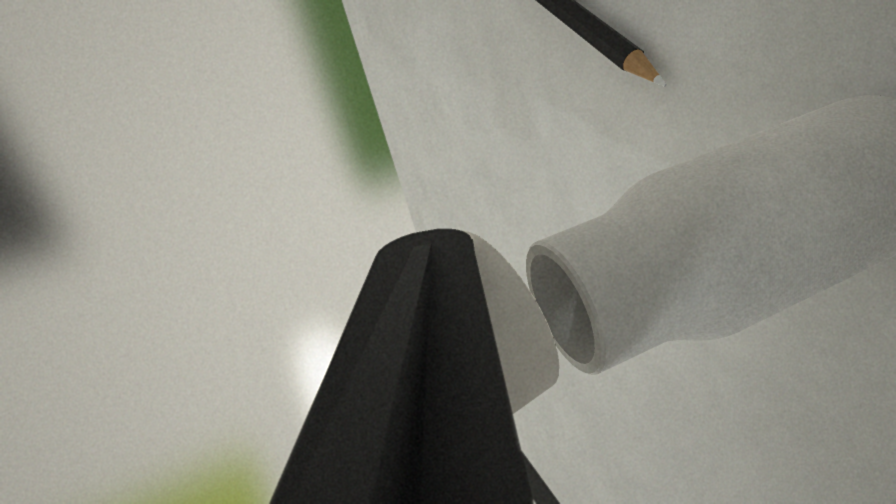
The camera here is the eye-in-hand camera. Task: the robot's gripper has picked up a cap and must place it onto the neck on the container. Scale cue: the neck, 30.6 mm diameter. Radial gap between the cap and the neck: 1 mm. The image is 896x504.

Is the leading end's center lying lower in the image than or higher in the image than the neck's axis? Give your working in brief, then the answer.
Leading end at (499, 309), neck at (559, 308)
Gap along the axis ≈ 12.3 mm
Pushed straight on, it lands at (551, 287)
Its miss has a component of 23.3 px up in the image
Scale that way ≈ 4.73 px/mm
Offset = 23.3 / 4.73 = 4.9 mm
Answer: higher

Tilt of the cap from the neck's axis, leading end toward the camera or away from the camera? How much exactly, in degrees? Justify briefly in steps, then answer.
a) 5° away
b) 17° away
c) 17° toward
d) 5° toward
If it were straight, the cap would be seen about 75° from end-on
It's seen about 70° from end-on
Its rear end leans 75 - 70 = 5° toward the camera, so its leading end points away from the camera
Answer: a

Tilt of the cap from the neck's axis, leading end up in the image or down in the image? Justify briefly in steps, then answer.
Leading end at (499, 309)
10 mm back along its center line: (460, 333)
If it were straight, that would be at (456, 327)
The difference has a component of 7.4 px down in the image
At about 4.94 px/mm, that's 7.4 / 4.94 = 1.5 mm
Its rear end leans asin(1.5 / 10) = 9° that way, so its leading end points up in the image
Answer: up
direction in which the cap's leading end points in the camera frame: [0.83, -0.47, 0.31]
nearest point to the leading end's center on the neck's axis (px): (508, 331)
